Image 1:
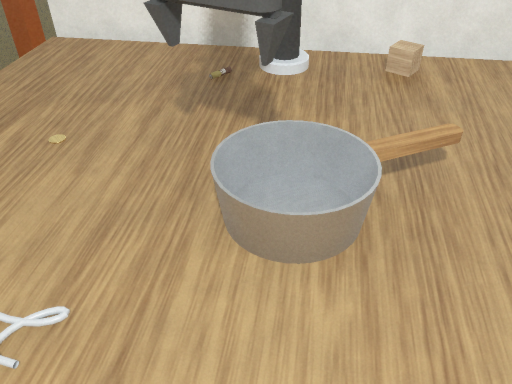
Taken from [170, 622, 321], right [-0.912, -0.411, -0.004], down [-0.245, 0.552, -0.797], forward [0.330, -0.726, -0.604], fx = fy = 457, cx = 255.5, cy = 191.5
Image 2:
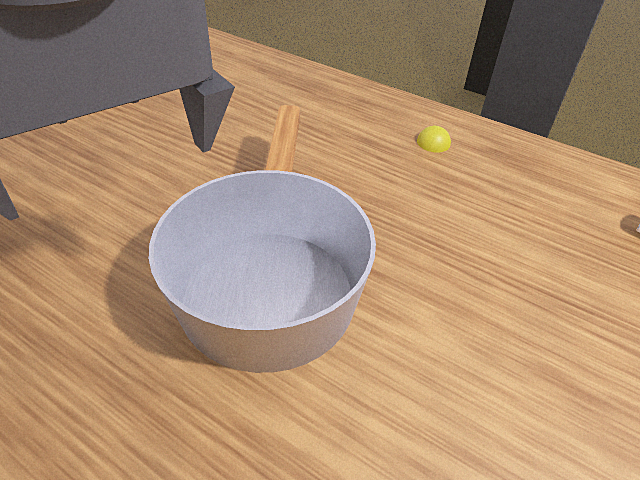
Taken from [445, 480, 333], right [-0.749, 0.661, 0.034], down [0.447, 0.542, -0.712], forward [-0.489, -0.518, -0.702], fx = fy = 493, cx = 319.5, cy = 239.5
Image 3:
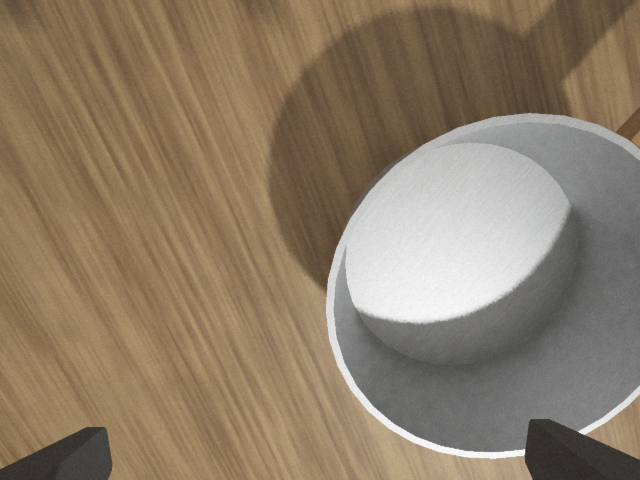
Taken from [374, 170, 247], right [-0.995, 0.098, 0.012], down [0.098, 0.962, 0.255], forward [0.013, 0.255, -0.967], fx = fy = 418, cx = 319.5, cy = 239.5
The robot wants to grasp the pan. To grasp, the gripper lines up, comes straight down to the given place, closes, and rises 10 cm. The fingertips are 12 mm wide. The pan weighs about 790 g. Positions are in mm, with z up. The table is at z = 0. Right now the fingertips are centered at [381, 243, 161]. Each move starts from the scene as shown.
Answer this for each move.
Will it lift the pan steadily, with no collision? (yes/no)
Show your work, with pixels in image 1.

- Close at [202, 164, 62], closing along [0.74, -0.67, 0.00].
Open fingertips: [375, 122] and [434, 166]
Their height above the table: 62 mm
Way in: clear.
The fingers overlap it by 4 mm from their tips.
Width at the pads: 22 mm
Once gripped, the pads press on it head-on.
Weight: about 790 g
Center of mass: [298, 194], 124 mm horizontally from the middle of where it's gripped
That's more twist than the pads can resist.
Answer: no

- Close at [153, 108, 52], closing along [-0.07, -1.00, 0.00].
Open fingertips: [444, 156] and [459, 117]
Their height above the table: 52 mm
Way in: clear.
The fingers overlap it by 13 mm from their tips.
They meet a corner or a slope.
That's too steep for friction to hold.
Answer: no
